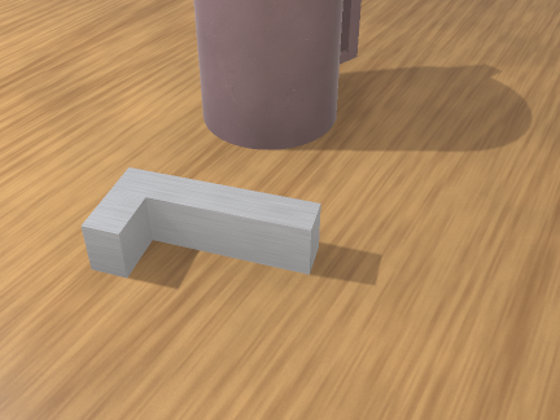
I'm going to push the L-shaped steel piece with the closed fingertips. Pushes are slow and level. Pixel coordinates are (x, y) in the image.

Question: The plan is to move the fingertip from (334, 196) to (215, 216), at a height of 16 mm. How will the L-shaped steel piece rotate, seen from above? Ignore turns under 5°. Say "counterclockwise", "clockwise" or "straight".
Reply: clockwise
